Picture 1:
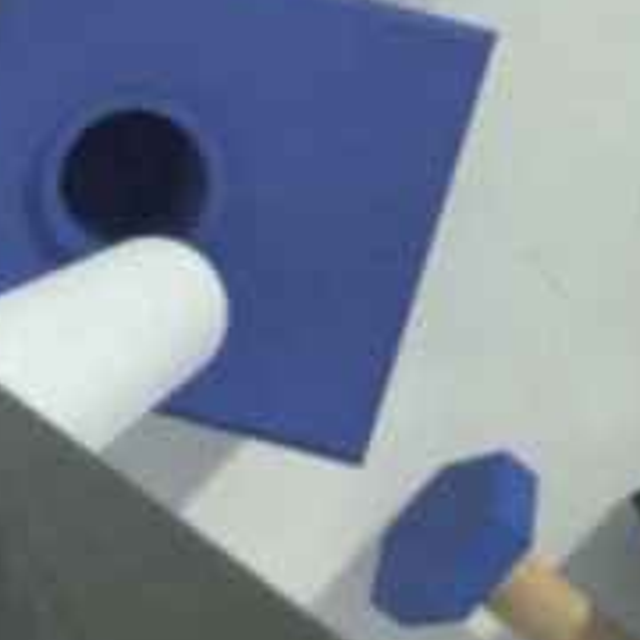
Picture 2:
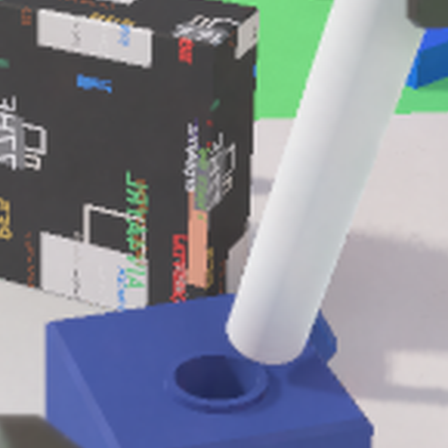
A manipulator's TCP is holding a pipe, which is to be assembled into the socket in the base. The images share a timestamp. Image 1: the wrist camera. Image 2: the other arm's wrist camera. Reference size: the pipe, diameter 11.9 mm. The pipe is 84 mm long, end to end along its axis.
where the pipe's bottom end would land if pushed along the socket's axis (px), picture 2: (265, 354)
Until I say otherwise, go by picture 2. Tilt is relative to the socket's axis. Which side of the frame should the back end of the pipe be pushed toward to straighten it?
Left
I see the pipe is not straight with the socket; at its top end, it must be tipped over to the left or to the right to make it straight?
It must be tipped to the left.
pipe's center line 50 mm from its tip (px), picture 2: (353, 89)
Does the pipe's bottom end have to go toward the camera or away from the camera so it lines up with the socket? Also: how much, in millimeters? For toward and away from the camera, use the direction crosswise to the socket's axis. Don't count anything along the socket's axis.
toward, 7.1 mm
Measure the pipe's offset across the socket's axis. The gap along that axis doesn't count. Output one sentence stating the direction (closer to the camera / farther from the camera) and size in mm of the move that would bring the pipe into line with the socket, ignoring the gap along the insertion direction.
Move it 7.1 mm closer to the camera.
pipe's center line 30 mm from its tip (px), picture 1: (39, 379)
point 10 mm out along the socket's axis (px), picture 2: (218, 319)
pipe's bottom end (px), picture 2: (266, 333)
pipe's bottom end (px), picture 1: (153, 310)
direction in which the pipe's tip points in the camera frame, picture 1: [0.40, -0.11, 0.91]
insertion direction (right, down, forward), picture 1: [0.06, -0.14, 0.99]
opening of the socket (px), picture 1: (133, 183)
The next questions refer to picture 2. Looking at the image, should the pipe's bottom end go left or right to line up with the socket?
left
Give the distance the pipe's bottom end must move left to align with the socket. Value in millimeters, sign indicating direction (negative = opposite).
+7.1
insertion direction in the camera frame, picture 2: [0.04, 0.87, 0.50]
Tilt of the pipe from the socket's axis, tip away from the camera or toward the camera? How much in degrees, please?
away, 17 degrees
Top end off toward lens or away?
toward
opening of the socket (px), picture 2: (215, 377)
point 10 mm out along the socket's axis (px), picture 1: (145, 198)
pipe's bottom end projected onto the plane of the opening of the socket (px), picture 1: (148, 302)
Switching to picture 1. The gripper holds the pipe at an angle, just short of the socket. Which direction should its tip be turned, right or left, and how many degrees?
Left, 20 degrees
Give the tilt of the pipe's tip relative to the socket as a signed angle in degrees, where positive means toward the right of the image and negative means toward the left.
+20°
